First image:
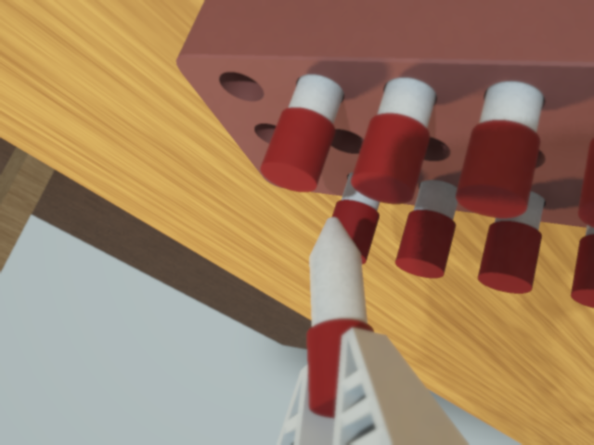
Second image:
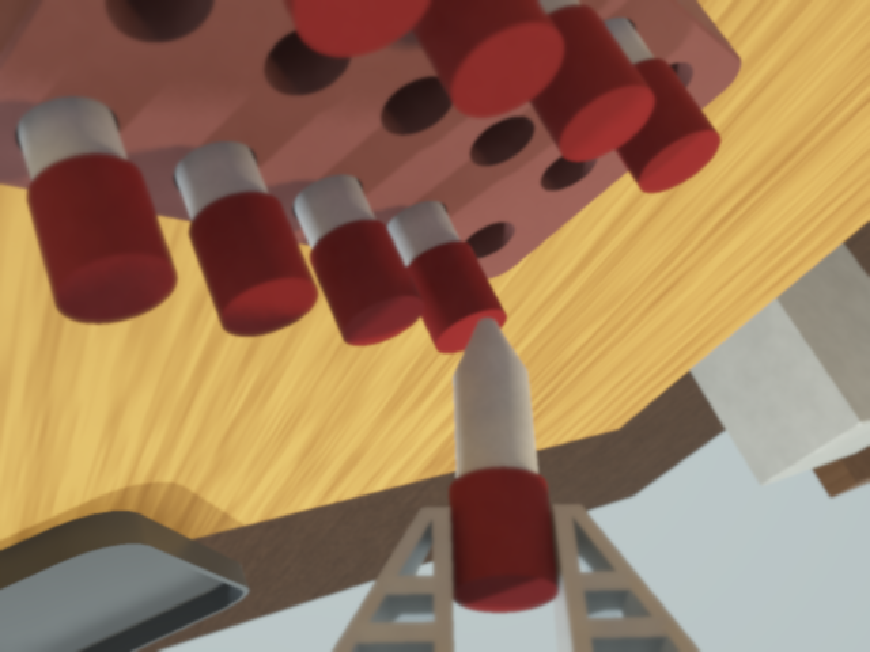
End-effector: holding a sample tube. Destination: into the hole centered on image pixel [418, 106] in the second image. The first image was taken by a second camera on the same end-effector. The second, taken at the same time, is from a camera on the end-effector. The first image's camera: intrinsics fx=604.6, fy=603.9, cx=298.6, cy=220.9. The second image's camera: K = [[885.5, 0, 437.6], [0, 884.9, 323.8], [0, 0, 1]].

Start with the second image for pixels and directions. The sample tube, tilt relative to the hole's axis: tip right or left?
Right
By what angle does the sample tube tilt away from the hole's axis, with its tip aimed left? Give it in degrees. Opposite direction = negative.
-18.0
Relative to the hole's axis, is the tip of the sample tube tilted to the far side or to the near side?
Far side
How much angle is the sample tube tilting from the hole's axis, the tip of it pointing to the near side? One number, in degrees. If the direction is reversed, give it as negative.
-17.2
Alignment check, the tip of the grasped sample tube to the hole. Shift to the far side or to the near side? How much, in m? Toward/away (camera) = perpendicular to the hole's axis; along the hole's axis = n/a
0.0165 m to the near side
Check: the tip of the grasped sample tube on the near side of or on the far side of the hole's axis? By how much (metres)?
0.0165 m to the far side
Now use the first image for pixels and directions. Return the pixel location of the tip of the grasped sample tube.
(332, 221)
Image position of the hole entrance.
(426, 148)
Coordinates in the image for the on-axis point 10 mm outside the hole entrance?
(416, 184)
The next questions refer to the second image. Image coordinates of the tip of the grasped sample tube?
(486, 323)
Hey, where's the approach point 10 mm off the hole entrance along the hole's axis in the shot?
(446, 158)
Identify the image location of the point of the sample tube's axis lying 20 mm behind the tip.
(494, 441)
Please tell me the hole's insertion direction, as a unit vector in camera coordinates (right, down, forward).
[-0.40, -0.82, 0.41]
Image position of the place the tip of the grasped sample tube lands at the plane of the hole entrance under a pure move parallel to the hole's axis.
(413, 180)
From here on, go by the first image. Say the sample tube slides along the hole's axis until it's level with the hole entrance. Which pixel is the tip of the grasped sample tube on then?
(367, 114)
